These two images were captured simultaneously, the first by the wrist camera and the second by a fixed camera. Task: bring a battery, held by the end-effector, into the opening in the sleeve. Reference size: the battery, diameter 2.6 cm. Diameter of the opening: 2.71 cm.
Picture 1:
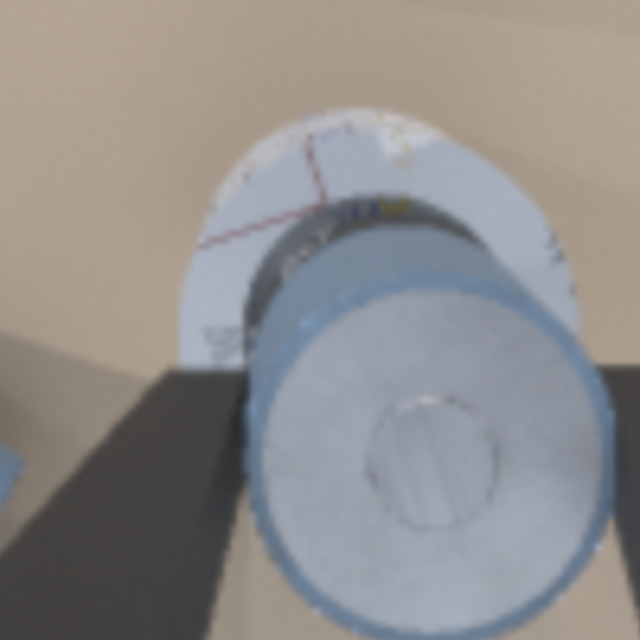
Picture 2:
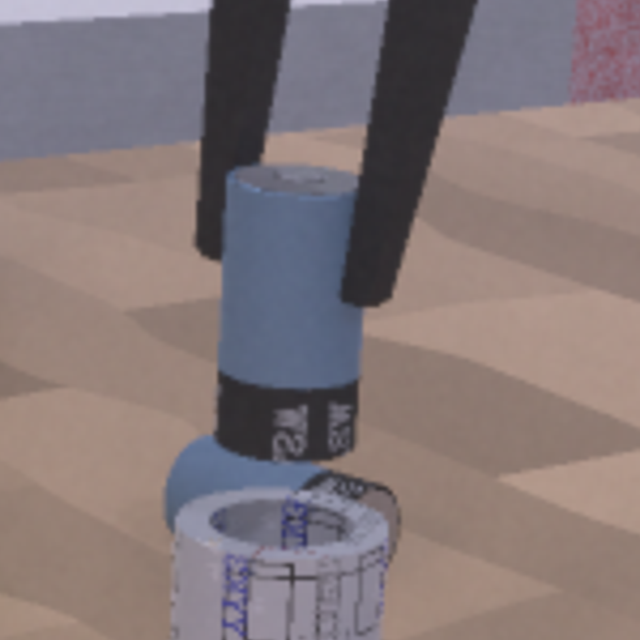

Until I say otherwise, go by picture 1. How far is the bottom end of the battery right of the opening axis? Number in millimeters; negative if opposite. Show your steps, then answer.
Tip at (393, 354), opening at (379, 331)
Gap along the axis ≈ 15.7 mm
Pushed straight in, it lands at (384, 331)
Its miss has a component of 5.1 px right
Scale that way ≈ 10.13 px/mm
Offset = 5.1 / 10.13 = 0.5 mm
Final answer: 0.5
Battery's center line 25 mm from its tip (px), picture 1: (410, 400)
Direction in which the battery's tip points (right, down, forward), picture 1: [-0.03, 0.04, 1.00]
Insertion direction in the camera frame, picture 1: [-0.03, 0.04, 1.00]
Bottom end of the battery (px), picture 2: (284, 442)
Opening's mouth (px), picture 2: (282, 523)
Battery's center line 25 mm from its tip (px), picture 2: (292, 312)
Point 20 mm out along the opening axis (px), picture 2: (288, 421)
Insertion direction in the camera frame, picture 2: [-0.10, 0.95, 0.30]
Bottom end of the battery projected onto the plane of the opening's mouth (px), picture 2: (280, 522)
